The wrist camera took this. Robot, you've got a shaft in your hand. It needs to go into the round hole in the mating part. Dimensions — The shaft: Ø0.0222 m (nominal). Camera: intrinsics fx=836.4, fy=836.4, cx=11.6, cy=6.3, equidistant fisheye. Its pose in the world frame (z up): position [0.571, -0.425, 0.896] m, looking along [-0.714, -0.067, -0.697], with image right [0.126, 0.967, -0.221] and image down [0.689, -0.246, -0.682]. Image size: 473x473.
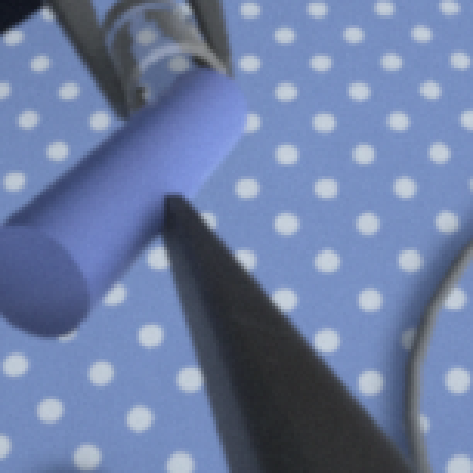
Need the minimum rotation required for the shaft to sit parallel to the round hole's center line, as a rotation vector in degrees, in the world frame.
[-17, 4, 26]

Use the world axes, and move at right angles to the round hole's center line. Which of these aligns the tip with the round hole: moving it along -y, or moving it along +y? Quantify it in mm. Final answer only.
-y, 5.2 mm

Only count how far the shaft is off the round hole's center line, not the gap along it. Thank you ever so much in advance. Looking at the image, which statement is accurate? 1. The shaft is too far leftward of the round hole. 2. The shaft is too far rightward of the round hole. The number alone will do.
2

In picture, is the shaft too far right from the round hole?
Yes

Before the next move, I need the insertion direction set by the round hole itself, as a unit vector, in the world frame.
[-0.84, 0.00, -0.54]

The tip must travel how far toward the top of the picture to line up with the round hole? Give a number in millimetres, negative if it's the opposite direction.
1.9

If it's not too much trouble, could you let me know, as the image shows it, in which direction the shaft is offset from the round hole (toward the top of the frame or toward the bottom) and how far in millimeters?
Toward the bottom of the frame, 1.9 mm

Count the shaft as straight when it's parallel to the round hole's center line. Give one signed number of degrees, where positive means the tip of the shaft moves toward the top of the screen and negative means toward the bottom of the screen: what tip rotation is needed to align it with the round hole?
-3

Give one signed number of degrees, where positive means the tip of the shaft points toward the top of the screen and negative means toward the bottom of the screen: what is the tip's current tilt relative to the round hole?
3

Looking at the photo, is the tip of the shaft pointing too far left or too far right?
It's pointing too far right.

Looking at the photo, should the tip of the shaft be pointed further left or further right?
It should be pointed further left.
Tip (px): x=206, y=110
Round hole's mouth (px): x=179, y=94
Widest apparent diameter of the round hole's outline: 88 px
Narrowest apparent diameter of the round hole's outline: 81 px
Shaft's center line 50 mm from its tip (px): x=124, y=193
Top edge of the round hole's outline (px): x=181, y=52
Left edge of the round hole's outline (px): x=135, y=94
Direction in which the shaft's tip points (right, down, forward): [0.53, -0.23, 0.82]
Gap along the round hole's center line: 7.2 mm
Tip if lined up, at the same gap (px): x=184, y=103
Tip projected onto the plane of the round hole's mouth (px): x=200, y=101
